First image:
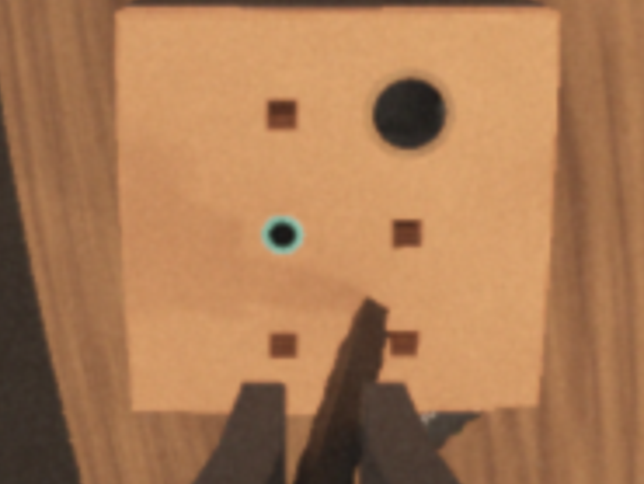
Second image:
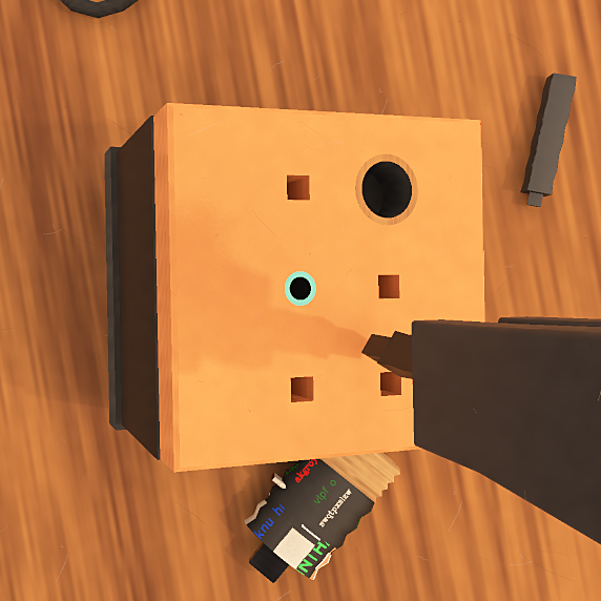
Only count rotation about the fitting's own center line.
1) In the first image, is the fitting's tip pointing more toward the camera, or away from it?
Away
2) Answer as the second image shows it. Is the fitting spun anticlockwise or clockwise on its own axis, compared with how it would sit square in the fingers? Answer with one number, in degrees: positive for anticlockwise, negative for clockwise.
-31
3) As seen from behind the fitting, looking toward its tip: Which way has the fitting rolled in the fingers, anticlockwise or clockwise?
Clockwise
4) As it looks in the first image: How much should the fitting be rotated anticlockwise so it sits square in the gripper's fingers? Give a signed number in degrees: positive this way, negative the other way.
31
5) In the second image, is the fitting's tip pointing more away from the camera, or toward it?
Away
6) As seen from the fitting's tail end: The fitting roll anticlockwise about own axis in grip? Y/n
No
